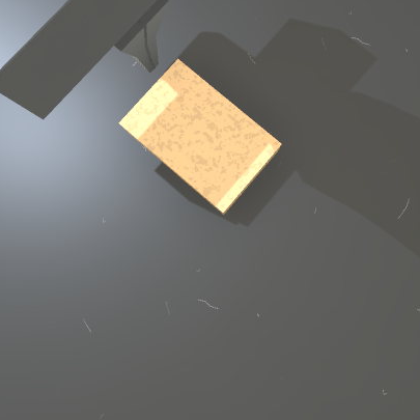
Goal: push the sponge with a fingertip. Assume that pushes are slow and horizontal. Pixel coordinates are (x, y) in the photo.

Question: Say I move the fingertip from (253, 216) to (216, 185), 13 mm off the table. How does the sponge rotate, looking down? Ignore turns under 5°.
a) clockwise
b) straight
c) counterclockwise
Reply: a
